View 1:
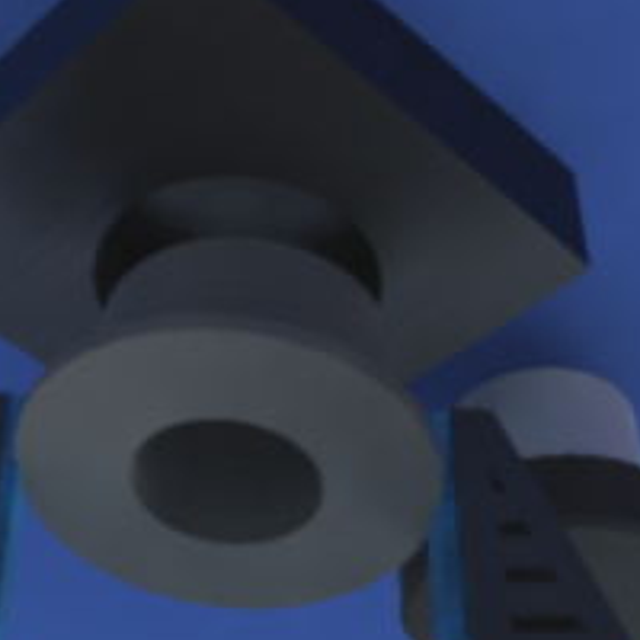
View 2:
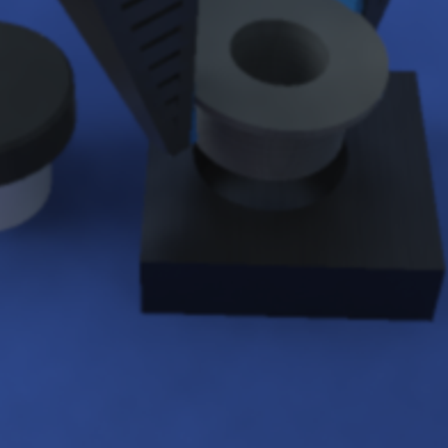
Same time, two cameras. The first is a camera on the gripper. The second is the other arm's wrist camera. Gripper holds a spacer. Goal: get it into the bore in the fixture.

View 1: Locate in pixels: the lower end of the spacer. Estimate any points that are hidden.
(245, 348)
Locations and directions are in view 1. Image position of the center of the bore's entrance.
(237, 286)
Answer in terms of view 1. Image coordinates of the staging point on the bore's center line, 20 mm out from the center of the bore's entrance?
(224, 433)
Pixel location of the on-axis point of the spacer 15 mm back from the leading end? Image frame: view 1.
(229, 458)
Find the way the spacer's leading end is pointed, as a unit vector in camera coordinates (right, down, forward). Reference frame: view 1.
[0.10, -0.61, 0.79]
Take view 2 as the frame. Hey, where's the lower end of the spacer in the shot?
(266, 123)
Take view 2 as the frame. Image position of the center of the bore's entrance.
(270, 152)
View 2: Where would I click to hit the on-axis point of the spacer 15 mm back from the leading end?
(277, 65)
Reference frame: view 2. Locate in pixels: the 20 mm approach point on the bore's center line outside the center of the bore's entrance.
(277, 76)
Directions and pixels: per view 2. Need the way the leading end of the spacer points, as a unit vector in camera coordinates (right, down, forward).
[-0.12, 0.69, 0.72]
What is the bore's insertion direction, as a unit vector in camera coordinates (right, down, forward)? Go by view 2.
[-0.04, 0.70, 0.72]
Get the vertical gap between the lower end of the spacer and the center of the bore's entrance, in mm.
8.4 mm
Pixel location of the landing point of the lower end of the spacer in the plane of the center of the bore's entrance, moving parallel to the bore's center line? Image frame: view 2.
(263, 154)
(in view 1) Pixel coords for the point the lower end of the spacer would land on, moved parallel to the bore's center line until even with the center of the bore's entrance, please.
(250, 289)
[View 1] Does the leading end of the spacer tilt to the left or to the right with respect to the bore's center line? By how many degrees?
right, 3°
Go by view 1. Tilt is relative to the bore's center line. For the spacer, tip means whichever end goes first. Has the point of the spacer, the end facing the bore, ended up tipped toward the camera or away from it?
Away from it
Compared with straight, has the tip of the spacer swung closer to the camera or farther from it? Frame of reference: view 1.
farther
